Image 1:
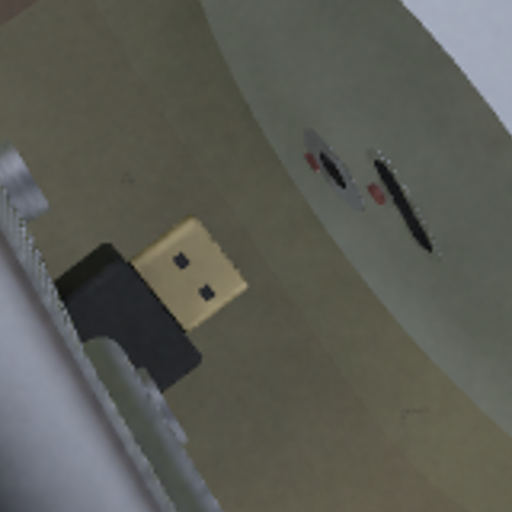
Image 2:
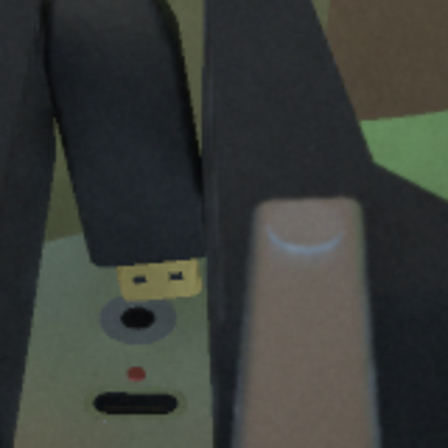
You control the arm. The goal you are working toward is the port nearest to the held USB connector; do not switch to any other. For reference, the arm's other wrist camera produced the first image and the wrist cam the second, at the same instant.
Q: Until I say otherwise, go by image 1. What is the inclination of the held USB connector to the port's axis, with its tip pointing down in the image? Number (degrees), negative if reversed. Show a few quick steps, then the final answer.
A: Tip at [220, 249]
10 mm back along its center line: [128, 319]
If it were straight, that would be at [119, 306]
The difference has a component of 16.0 px down in the image
At about 11.93 px/mm, that's 16.0 / 11.93 = 1.3 mm
Its back end leans asin(1.3 / 10) = 7° that way, so its tip points up in the image
So: -7
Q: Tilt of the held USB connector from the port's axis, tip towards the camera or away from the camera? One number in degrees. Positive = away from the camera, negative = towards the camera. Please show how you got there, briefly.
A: If it were straight, the held USB connector would be seen about 83° from end-on
It's seen about 86° from end-on
Its back end leans 86 - 83 = 3° away from the camera, so its tip points towards the camera
So: -3
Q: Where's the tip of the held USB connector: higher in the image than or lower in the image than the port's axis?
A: higher
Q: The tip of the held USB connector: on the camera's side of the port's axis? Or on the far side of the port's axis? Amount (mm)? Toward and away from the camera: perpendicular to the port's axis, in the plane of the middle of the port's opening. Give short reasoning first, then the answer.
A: Image 1: tip at [220, 249], port at [403, 205]
Image 2: tip at [162, 292], port at [135, 403]
Let g be the gap along the axis, d the offset away from image 1's camera, and s the offset downward in image 1
s ≈ -4.1 mm
In image 1 it looks 14.2 mm out along the axis: 0.97 g + 0.26 d + 0.01 s = 14.2
In image 2 it looks 11.9 mm out along the axis: 0.66 g + 0.7 d - 0.28 s = 11.9
Solving: g = 14.1 mm, d = 2.0 mm
So: 2.0 mm to the far side
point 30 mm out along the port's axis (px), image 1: [85, 382]
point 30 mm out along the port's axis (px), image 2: [130, 197]
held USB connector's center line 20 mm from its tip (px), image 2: [131, 144]
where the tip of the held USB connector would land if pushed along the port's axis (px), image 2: [162, 380]
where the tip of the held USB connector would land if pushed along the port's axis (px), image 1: [367, 167]
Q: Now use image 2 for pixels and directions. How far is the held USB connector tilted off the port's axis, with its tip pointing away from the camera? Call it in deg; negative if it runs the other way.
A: 0
